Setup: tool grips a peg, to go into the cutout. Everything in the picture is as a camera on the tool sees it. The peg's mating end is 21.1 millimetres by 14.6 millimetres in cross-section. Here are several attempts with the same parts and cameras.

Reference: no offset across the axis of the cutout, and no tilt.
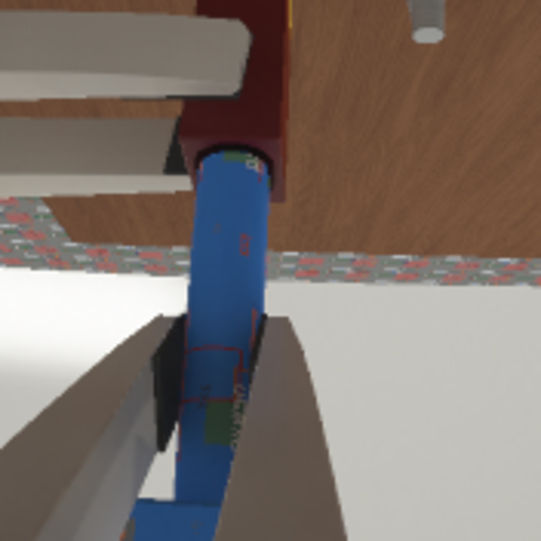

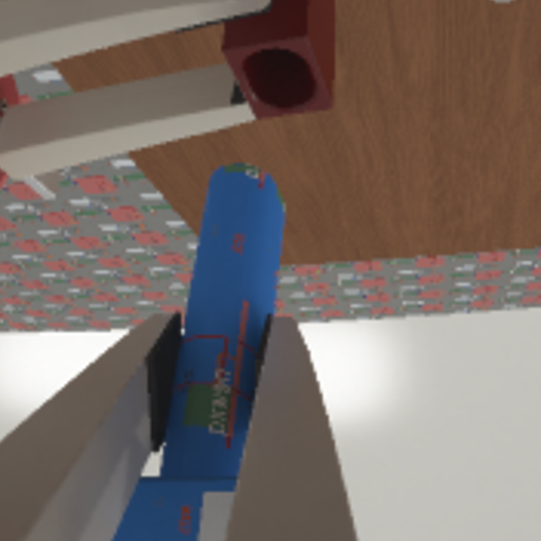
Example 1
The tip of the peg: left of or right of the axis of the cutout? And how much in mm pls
left, 5.3 mm
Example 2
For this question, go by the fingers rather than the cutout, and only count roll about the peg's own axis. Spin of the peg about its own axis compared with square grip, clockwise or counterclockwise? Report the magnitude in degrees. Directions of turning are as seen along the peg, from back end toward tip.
counterclockwise, 17°
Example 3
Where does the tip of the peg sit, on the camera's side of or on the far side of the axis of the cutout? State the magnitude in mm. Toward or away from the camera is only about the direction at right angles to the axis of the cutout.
far side, 2.1 mm
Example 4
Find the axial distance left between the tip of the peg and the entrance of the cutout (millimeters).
30.9 mm

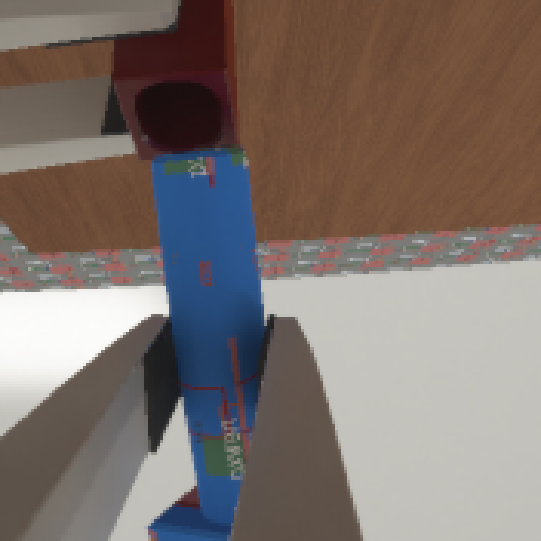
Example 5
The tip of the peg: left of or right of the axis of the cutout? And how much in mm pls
right, 3.5 mm
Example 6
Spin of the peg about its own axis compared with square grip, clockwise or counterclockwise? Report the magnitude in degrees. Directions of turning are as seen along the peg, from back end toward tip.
counterclockwise, 22°
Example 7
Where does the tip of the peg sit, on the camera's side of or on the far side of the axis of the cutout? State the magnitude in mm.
far side, 0.8 mm
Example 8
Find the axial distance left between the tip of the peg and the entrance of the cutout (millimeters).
6.5 mm

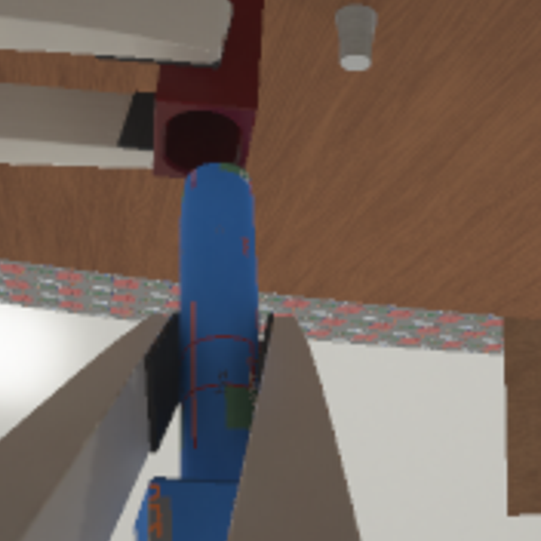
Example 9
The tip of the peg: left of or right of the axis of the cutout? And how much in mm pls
right, 4.0 mm
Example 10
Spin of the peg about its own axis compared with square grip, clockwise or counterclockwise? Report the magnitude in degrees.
clockwise, 17°
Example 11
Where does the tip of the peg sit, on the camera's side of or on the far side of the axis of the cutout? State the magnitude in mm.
far side, 11.4 mm
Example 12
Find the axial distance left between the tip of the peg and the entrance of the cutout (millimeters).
3.3 mm

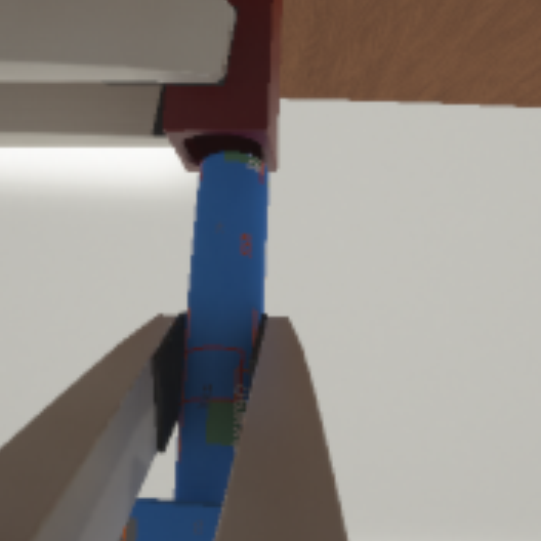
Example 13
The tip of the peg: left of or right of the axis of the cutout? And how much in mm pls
right, 2.6 mm
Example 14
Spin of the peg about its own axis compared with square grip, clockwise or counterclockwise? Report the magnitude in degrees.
clockwise, 2°
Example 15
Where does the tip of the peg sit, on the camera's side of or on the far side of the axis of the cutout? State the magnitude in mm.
far side, 6.3 mm
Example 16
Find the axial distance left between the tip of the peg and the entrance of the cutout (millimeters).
2.4 mm

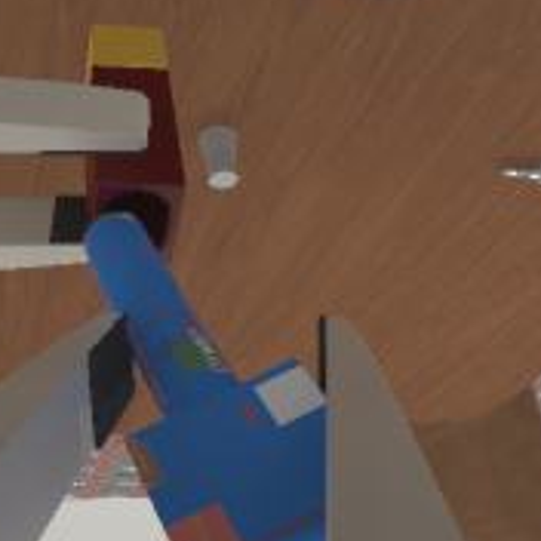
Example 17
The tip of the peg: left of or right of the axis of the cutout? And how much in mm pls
left, 4.8 mm
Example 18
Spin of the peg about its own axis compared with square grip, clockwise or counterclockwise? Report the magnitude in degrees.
counterclockwise, 11°
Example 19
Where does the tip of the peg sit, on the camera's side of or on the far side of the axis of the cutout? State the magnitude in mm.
far side, 3.1 mm
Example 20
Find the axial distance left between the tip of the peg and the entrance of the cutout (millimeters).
3.4 mm

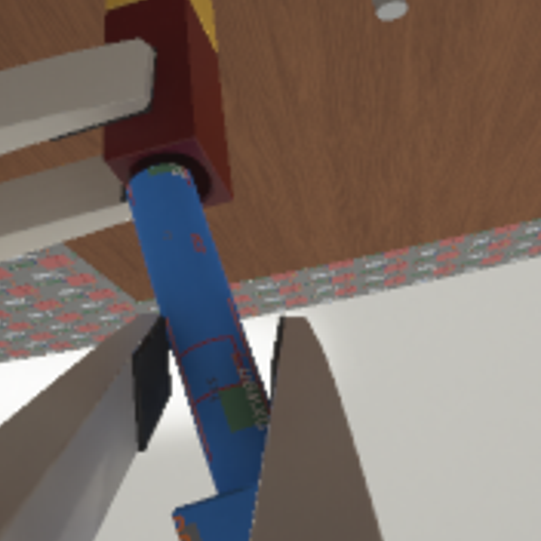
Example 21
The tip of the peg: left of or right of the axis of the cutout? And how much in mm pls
left, 2.5 mm
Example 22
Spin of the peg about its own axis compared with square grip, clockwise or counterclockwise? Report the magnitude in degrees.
counterclockwise, 1°
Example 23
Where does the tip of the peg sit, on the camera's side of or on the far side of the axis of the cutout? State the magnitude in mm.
camera's side, 0.1 mm
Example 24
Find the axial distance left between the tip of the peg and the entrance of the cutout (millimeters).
2.0 mm

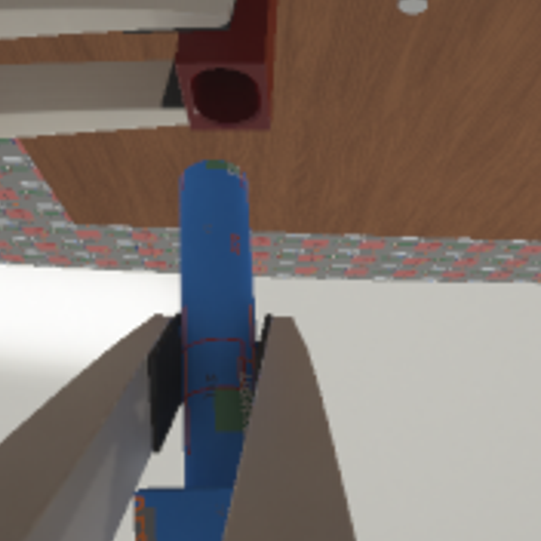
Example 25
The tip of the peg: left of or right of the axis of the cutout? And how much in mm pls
left, 0.8 mm
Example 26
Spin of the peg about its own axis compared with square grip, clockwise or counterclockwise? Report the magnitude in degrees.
clockwise, 4°
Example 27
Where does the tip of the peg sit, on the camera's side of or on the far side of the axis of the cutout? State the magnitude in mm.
camera's side, 1.7 mm
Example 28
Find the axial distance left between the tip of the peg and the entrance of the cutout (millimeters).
25.3 mm
